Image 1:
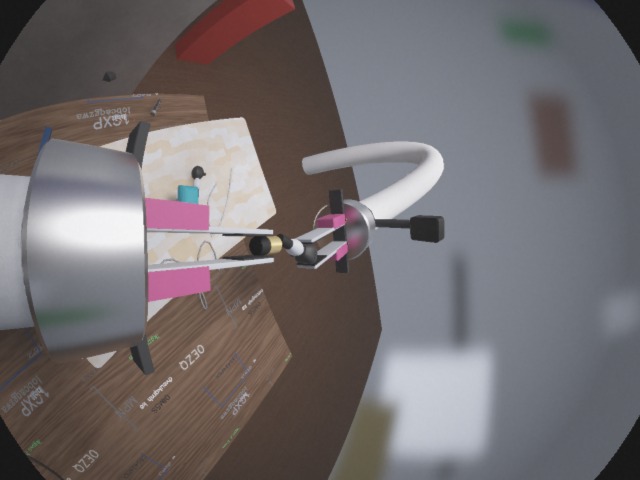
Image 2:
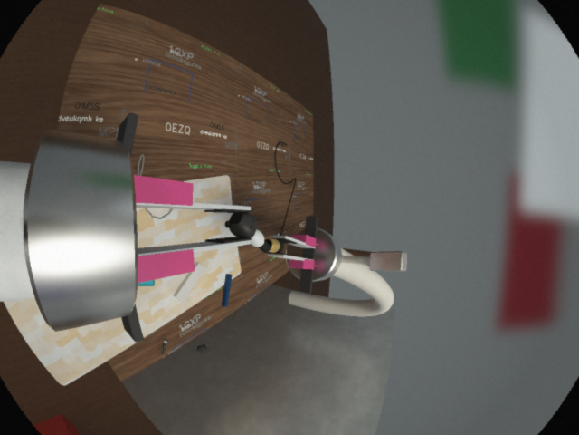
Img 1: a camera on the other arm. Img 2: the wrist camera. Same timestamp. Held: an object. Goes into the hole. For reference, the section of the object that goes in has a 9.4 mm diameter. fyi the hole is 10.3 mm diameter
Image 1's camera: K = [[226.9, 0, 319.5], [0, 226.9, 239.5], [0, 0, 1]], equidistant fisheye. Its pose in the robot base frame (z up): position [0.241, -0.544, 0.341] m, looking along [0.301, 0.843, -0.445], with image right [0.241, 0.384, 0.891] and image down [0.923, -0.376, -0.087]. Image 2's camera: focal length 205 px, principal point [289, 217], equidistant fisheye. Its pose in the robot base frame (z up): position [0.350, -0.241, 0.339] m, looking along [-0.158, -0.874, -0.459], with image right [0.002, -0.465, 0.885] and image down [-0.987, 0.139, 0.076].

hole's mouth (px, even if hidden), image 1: [275, 244]
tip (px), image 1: [279, 238]
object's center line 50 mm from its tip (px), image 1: [308, 255]
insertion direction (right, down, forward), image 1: [-0.44, 0.03, -0.90]
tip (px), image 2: [266, 248]
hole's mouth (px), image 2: [267, 244]
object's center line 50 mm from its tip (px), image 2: [239, 221]
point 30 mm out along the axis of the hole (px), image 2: [249, 241]
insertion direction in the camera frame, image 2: [0.44, 0.21, 0.87]
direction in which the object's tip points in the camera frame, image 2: [0.36, 0.55, 0.76]
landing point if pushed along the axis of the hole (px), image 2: [268, 249]
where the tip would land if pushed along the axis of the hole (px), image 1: [277, 238]
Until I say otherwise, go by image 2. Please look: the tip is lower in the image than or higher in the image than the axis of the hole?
lower
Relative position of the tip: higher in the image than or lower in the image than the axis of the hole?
lower
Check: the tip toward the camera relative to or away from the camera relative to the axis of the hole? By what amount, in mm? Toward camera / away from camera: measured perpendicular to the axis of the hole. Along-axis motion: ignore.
toward, 2.3 mm
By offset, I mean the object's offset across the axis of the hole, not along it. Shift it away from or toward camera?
Away
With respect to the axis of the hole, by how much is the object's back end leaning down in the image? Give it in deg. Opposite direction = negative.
-21
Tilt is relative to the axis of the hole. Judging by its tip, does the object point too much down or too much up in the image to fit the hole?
down
